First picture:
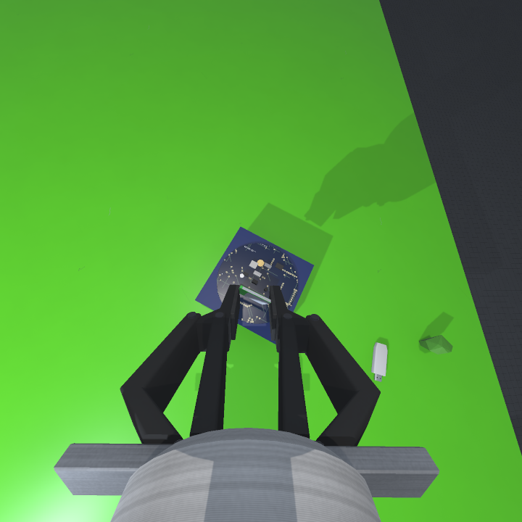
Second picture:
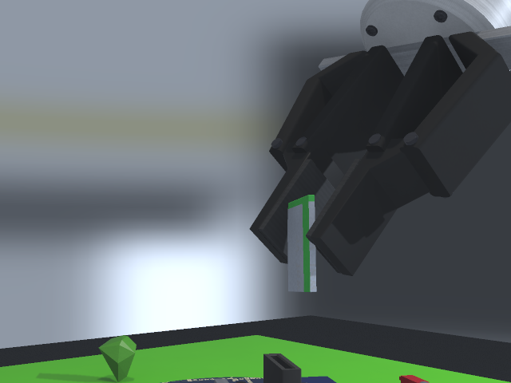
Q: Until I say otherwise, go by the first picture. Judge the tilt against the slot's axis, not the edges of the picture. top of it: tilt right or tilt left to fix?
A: left
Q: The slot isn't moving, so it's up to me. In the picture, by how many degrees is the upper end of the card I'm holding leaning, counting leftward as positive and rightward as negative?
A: -4°
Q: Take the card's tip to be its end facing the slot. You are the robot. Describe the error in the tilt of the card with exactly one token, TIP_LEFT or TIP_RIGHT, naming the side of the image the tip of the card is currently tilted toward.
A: TIP_LEFT
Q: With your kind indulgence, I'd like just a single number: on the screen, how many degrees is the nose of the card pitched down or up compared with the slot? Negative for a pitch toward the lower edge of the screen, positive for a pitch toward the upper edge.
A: +2°
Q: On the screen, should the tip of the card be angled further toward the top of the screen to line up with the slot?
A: No
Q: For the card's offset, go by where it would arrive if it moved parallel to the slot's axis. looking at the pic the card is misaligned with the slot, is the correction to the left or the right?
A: to the right
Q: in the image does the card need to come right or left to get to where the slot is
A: right
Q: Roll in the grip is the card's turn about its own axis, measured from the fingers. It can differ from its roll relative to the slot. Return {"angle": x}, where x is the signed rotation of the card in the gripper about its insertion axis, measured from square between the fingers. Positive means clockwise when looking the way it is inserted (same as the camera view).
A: {"angle": 24}
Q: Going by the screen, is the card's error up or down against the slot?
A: The error is down on the screen.
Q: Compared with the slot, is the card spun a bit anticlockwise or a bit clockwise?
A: anticlockwise
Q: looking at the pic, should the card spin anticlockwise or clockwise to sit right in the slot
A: clockwise
